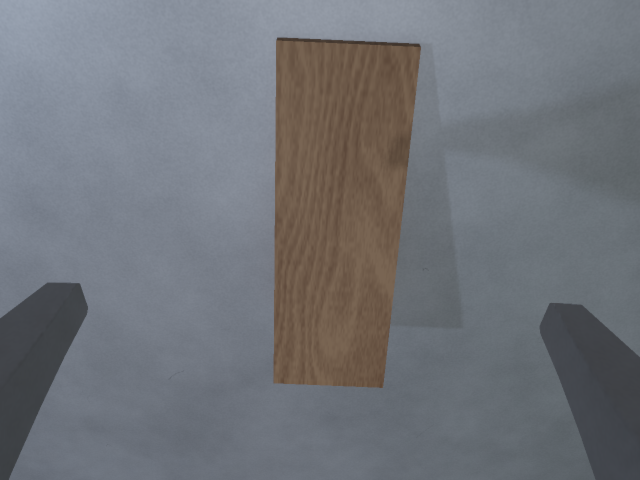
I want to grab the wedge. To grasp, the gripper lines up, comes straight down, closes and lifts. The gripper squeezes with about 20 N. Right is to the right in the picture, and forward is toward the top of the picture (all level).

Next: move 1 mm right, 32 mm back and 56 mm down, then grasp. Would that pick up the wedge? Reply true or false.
true

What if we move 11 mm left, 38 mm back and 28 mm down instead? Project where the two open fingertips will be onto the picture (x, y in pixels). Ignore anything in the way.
[126, 327] and [432, 340]
